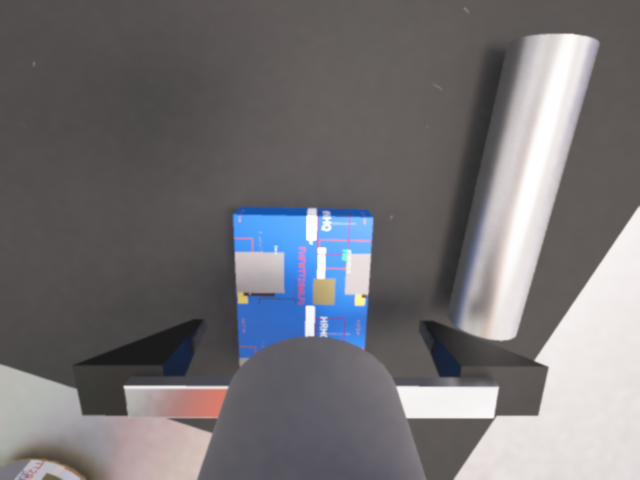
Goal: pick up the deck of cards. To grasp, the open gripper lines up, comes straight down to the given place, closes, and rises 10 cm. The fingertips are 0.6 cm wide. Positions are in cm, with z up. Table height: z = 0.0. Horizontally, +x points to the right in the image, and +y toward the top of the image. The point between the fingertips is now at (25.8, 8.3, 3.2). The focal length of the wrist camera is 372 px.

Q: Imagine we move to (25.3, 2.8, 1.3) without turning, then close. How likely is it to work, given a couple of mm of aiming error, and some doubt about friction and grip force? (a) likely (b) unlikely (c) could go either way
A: b
